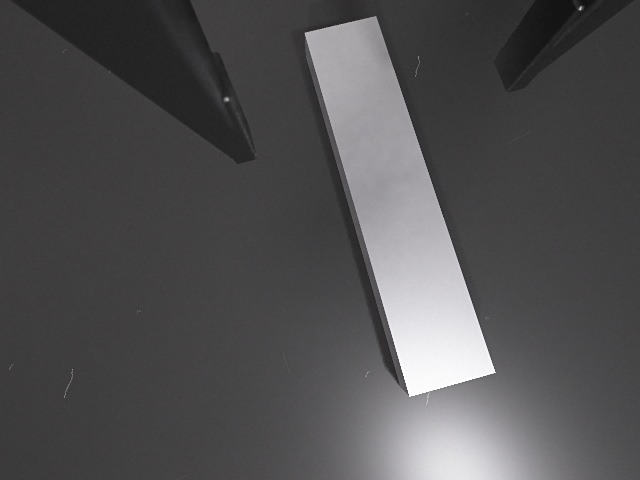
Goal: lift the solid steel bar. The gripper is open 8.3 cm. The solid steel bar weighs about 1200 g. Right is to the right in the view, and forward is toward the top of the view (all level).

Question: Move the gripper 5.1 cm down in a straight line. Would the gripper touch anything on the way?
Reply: No.
